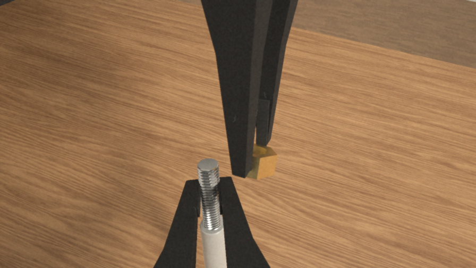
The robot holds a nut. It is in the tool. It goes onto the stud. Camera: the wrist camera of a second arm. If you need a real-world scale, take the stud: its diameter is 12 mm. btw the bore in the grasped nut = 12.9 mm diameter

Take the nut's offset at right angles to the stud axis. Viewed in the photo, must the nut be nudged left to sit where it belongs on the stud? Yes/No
Yes
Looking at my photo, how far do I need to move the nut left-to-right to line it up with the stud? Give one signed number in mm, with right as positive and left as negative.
-22 mm
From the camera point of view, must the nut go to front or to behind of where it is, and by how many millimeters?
To behind, 13 mm
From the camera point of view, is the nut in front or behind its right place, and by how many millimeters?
In front, 13 mm
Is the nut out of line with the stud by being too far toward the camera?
Yes
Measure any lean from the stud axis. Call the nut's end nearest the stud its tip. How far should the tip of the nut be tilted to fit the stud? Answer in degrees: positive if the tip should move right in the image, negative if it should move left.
+7.7°
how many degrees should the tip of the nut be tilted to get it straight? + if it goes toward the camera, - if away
-12.4°
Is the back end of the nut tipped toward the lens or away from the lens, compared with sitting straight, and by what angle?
Away from the lens, 12.4°
